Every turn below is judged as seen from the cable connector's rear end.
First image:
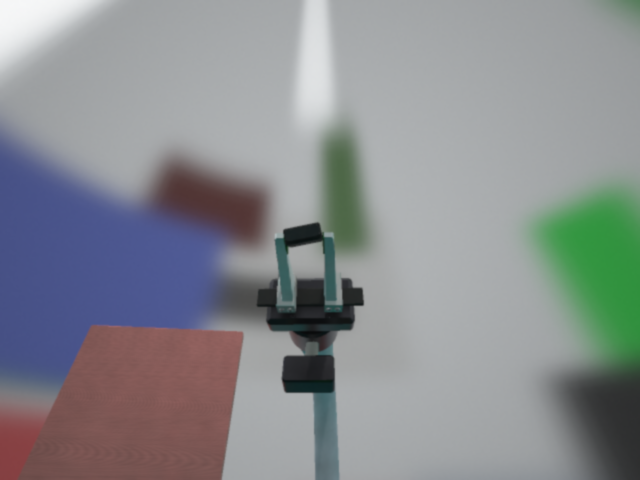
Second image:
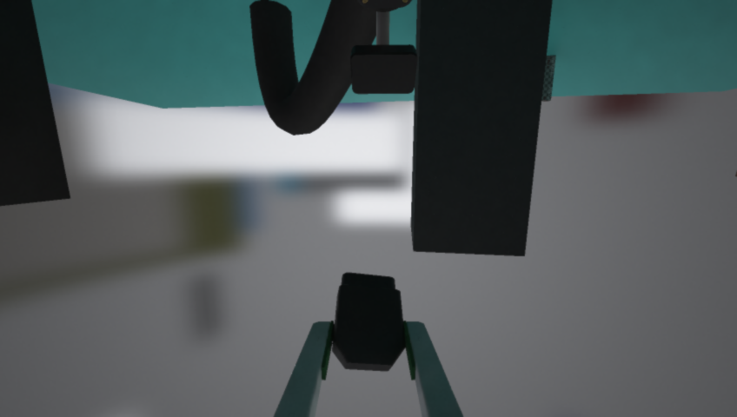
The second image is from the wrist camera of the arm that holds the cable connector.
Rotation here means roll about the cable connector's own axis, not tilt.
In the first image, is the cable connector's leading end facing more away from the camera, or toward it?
Toward

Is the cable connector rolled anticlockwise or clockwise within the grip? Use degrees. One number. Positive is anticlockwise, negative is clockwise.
-11

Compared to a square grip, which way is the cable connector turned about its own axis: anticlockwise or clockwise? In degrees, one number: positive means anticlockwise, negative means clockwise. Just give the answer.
-11
